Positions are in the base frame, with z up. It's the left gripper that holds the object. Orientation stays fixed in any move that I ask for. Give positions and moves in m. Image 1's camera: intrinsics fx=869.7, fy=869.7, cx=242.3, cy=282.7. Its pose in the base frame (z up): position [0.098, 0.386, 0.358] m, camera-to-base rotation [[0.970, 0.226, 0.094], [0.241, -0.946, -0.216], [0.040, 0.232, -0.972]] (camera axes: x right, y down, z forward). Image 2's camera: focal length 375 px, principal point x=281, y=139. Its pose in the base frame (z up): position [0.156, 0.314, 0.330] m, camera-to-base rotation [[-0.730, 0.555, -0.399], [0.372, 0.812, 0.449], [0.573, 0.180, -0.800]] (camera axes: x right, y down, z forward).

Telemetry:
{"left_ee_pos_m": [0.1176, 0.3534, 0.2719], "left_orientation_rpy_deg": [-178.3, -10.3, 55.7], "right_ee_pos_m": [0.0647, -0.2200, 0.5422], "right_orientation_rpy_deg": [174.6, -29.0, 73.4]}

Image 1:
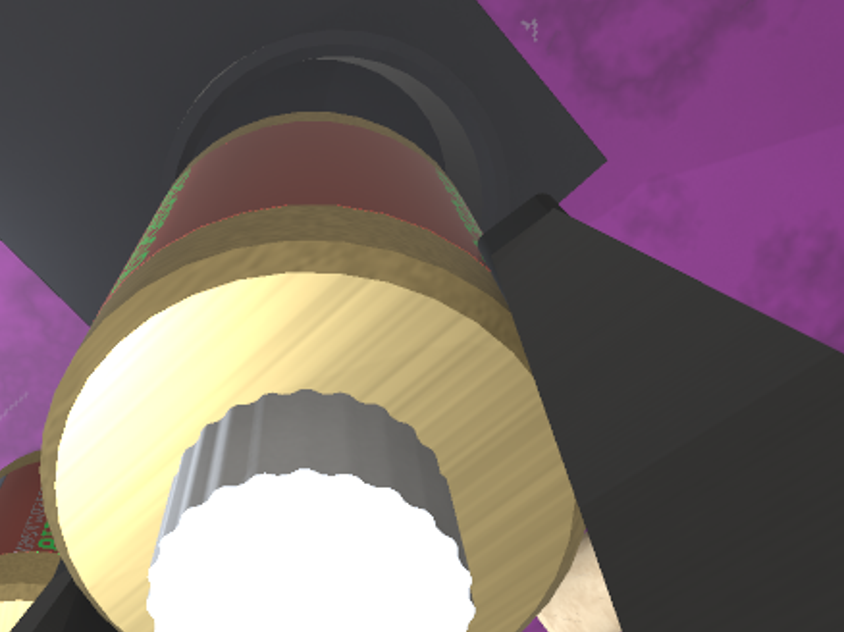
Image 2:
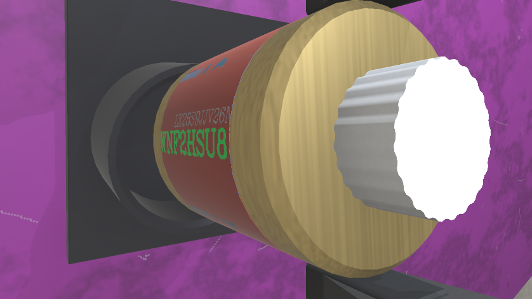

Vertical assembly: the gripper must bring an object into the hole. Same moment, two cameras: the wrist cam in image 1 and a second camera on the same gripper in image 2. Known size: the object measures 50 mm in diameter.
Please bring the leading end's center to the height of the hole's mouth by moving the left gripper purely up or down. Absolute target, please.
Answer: [0.1176, 0.3534, 0.2498]
